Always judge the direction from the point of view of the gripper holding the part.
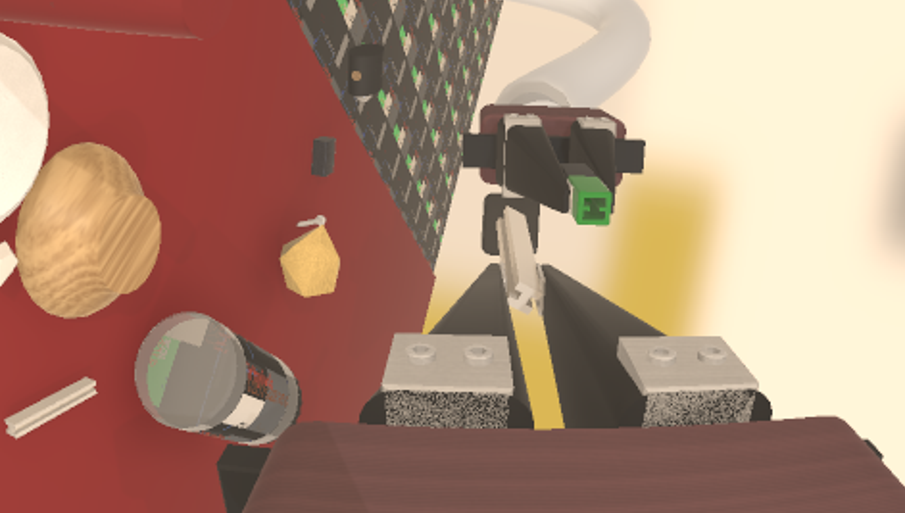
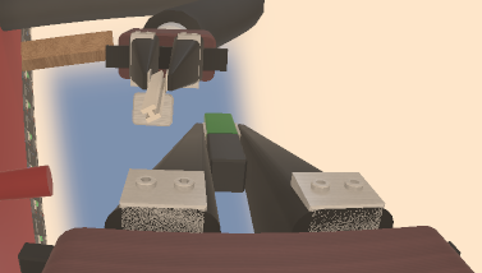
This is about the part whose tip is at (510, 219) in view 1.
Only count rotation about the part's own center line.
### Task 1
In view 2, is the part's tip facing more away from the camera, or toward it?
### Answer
Toward
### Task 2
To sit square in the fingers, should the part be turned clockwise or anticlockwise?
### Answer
Anticlockwise
